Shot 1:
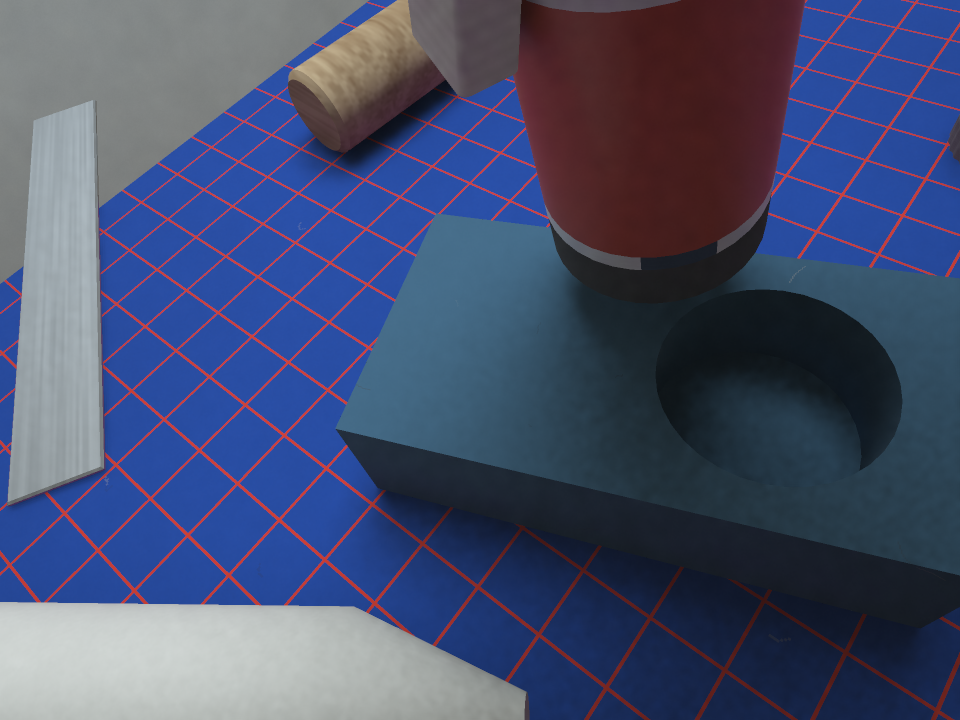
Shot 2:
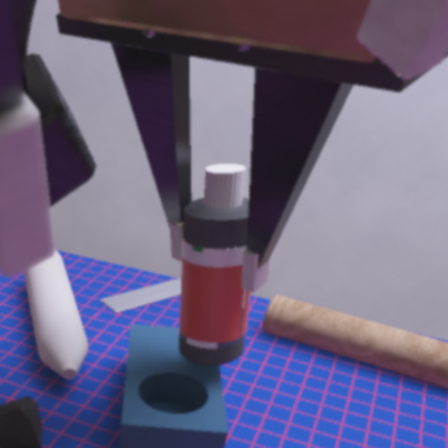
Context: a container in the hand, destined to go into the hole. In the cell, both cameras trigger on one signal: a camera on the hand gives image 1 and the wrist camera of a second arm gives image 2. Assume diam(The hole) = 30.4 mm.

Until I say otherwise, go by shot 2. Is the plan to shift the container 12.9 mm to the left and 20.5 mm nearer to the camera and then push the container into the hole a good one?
Not yet. Swing the container's rear end 6° to the right and 4° nearer to the camera, pivoting on its leading end. Then make that move, and guide it straight in.
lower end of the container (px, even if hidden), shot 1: (655,226)
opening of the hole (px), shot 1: (773,379)
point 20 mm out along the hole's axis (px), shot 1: (812,283)
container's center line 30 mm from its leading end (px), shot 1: (647,36)
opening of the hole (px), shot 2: (173,392)
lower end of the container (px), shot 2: (210,352)
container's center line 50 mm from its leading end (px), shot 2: (219,235)
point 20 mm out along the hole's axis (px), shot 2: (179,352)
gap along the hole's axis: 9.7 mm
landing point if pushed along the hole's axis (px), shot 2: (206,371)
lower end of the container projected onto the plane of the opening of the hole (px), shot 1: (651,271)
